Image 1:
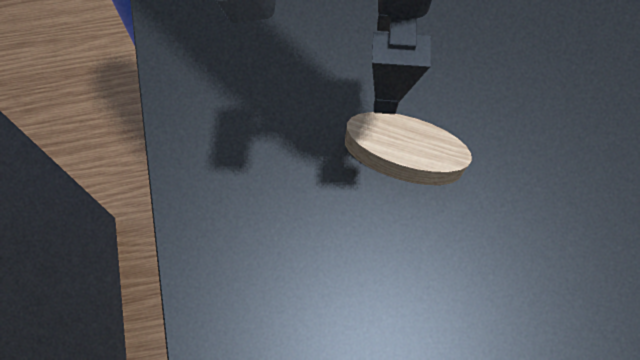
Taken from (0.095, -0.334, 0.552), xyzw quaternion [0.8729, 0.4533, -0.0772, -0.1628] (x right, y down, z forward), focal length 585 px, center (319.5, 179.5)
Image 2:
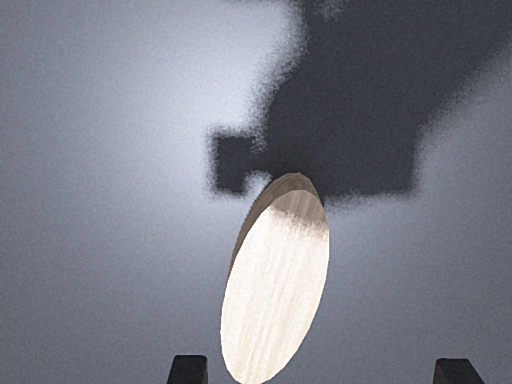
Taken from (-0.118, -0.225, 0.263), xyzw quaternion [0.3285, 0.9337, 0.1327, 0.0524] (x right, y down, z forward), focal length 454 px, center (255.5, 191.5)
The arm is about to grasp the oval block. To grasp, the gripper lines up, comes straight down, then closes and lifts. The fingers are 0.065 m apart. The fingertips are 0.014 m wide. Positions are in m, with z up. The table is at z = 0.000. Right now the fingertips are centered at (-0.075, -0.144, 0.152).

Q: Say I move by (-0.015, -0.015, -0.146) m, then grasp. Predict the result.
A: It slips out of the fingers as they lift.

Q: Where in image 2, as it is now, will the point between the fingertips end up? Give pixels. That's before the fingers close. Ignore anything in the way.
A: (294, 181)

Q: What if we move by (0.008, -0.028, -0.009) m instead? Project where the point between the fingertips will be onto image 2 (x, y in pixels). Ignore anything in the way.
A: (239, 312)

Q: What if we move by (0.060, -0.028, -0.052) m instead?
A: (147, 325)

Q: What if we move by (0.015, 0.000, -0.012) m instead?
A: (277, 379)

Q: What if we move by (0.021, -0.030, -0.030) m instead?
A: (208, 297)
